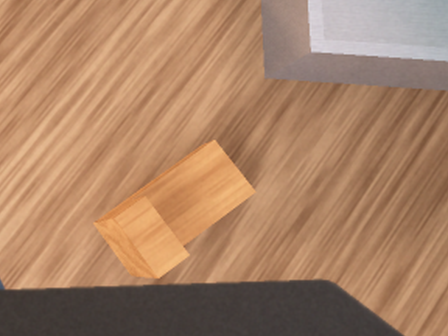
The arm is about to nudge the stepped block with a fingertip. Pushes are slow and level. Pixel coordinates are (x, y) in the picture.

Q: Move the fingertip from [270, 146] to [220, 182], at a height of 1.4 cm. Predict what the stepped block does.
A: It slides along with almost no turn.
